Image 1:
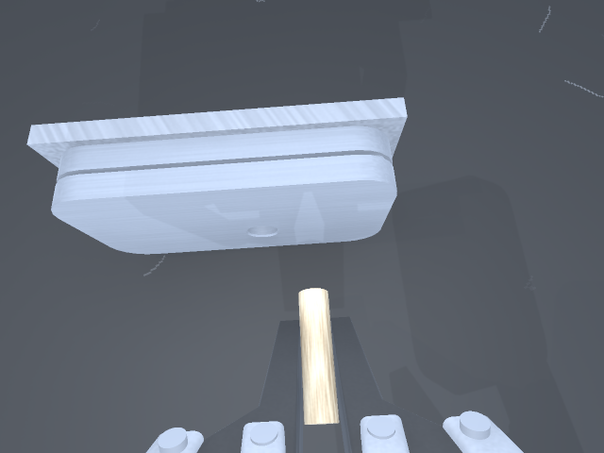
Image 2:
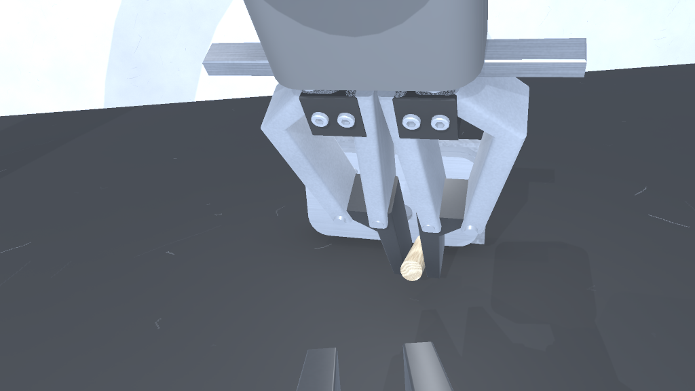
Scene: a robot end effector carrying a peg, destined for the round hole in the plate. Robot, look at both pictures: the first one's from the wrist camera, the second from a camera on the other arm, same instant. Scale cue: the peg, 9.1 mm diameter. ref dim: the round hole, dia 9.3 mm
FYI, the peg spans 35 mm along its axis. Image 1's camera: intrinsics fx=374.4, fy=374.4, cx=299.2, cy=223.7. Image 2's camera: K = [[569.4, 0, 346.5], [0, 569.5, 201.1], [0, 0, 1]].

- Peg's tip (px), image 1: (313, 293)
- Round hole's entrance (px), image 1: (262, 231)
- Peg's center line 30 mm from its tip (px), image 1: (320, 401)
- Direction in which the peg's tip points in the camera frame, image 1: [-0.04, -0.87, 0.49]
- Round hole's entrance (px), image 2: (402, 213)
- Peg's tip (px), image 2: (425, 243)
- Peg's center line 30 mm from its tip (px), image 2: (413, 266)
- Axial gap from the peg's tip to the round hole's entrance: 19.2 mm
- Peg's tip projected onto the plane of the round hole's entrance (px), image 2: (431, 225)
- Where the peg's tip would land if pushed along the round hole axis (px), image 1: (309, 234)
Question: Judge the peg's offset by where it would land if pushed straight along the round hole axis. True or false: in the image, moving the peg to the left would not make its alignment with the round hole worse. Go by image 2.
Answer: True
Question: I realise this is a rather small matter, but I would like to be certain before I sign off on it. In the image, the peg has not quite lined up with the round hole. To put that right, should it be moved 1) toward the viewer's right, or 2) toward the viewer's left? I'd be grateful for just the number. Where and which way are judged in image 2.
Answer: 2
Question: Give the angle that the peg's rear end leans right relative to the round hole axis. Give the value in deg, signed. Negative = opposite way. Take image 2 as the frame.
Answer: -3.2
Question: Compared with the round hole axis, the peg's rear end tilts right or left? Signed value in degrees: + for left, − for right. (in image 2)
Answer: +3.2
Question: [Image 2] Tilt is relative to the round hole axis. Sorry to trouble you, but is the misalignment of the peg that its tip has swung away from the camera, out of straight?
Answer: Yes
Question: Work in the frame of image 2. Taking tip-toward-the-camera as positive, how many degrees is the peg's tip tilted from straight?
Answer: -8.7 degrees
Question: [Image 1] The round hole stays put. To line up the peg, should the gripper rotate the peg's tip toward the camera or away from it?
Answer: Rotate the tip 9.2° toward the camera.
